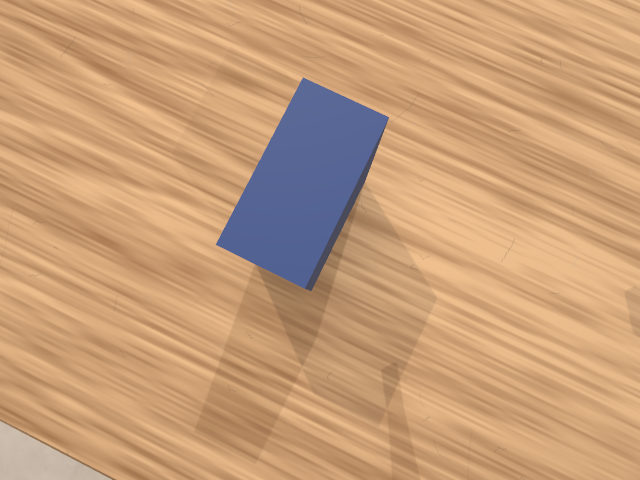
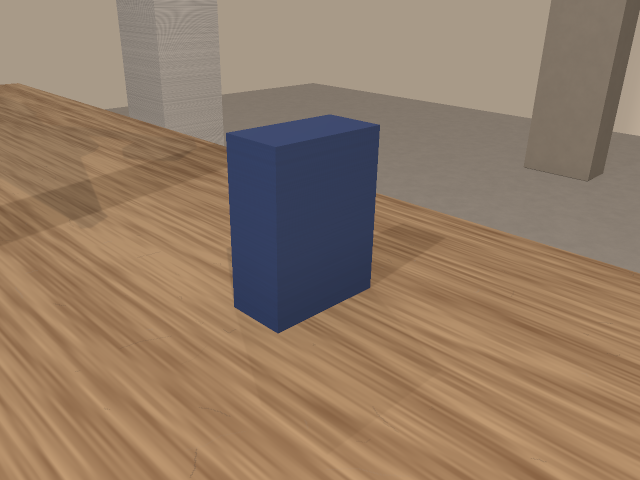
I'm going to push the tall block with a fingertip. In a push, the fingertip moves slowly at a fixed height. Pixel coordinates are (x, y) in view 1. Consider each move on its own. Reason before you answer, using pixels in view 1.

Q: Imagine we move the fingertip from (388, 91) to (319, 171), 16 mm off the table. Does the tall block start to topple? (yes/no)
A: Center of mass: (308, 205)
The push is 16 mm up, and the edge of the base is 32 mm past the center of mass.
Tipping takes table friction over about 2.0, and most tables have less.
Answer: no

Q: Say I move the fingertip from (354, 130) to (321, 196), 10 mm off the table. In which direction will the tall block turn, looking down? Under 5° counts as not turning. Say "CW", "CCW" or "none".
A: Center of mass: (308, 205)
The line of the push goes through the center of mass.
That leaves almost no lever to turn it.
Answer: none

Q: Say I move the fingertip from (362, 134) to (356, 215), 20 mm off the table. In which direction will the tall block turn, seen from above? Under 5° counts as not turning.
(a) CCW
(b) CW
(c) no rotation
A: Center of mass: (308, 205)
Looking along the push, its line passes 22 mm left of the center of mass.
Pushing on the left turns it clockwise.
Answer: b

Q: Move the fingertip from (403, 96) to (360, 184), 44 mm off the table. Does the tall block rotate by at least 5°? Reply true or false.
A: Center of mass: (308, 205)
Looking along the push, its line passes 16 mm left of the center of mass.
Pushing on the left turns it clockwise.
Answer: true
